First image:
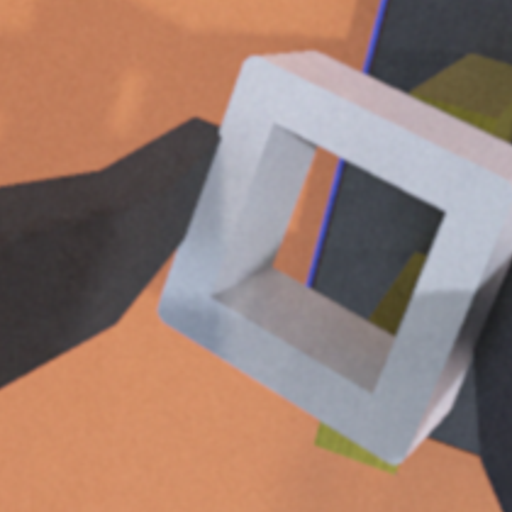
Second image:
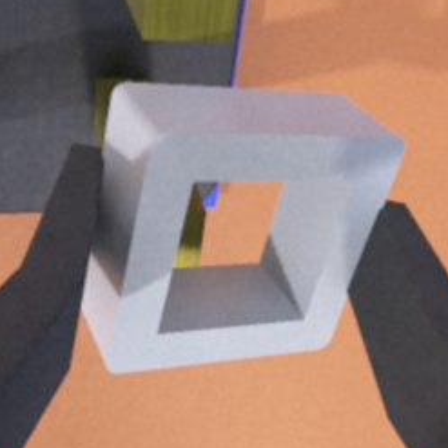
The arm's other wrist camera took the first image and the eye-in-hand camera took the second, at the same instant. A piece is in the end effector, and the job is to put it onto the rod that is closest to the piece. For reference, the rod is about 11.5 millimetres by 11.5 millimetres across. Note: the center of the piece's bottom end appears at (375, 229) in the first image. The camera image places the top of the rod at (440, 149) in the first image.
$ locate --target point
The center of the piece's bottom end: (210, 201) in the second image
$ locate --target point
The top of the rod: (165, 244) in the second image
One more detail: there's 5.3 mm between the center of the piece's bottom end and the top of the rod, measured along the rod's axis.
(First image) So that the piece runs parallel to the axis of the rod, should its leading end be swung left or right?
left

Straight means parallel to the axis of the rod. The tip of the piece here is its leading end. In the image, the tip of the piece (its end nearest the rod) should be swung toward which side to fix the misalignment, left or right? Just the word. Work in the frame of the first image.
left

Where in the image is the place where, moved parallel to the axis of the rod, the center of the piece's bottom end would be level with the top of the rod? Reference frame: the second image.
(202, 182)

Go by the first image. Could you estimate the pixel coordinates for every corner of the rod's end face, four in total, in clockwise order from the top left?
(409, 92), (497, 119), (472, 206), (385, 178)

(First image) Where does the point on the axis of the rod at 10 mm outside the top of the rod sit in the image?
(425, 165)

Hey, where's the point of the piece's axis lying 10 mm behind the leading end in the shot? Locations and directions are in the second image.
(241, 241)

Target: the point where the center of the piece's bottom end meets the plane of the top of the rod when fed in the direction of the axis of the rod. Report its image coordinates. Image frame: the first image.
(385, 218)

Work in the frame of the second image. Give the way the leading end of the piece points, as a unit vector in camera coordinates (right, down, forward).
[-0.36, -0.54, 0.76]

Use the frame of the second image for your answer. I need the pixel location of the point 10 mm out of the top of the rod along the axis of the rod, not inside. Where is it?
(177, 284)

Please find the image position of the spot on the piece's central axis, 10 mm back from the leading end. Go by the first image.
(338, 248)

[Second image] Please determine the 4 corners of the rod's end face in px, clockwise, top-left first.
(130, 213), (206, 211), (198, 273), (125, 275)

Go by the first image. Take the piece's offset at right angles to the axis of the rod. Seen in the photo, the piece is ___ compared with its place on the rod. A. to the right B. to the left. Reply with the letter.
B

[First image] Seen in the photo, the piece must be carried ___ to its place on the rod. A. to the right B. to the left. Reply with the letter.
A

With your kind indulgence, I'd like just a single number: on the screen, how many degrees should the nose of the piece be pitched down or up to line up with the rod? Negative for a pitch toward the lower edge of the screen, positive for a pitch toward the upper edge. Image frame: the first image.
+2.7°

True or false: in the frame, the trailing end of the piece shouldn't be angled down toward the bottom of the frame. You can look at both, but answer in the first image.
False

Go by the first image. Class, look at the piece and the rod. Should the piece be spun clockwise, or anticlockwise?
anticlockwise

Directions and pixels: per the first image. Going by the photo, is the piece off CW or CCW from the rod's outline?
It's off 6.3° CW.

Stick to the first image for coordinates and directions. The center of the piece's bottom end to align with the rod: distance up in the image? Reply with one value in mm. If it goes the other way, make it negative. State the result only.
9.2
